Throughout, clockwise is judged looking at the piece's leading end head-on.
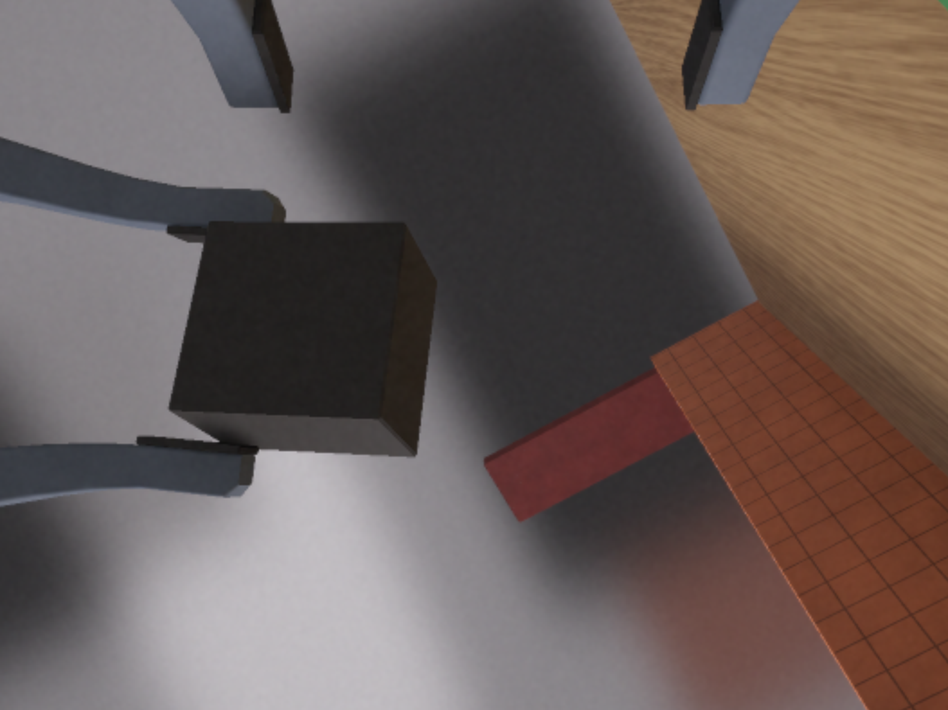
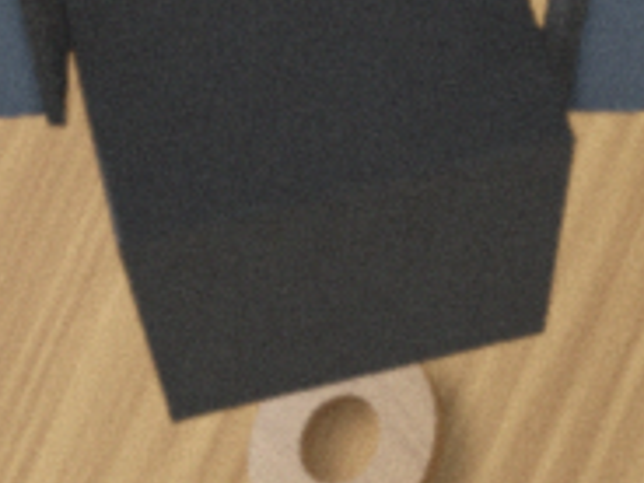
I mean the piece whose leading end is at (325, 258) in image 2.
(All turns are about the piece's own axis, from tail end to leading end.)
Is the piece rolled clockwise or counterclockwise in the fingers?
Clockwise
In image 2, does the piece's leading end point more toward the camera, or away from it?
Away
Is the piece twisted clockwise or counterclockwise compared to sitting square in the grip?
Clockwise
